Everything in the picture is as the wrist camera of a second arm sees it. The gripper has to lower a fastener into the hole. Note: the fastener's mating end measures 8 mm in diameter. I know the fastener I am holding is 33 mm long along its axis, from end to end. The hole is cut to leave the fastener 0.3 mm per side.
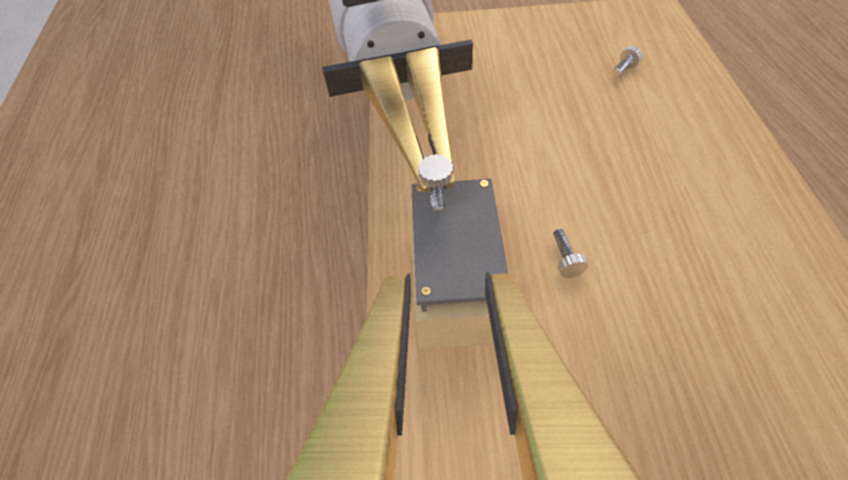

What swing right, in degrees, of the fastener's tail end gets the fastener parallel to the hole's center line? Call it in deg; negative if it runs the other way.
0.3
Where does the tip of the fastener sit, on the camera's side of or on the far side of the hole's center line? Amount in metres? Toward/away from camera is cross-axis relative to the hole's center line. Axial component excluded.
camera's side, 0.0028 m
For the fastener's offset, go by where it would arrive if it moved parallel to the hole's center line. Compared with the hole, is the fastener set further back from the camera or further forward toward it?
Further forward
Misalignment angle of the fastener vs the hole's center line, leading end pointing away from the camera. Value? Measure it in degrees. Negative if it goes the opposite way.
1.7
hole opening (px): (437, 205)
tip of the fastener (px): (437, 204)
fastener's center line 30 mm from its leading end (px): (435, 170)
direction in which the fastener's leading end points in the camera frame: [0.05, 0.57, 0.82]
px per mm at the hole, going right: 1.6
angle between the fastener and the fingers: 90.0°
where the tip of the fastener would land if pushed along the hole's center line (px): (437, 208)
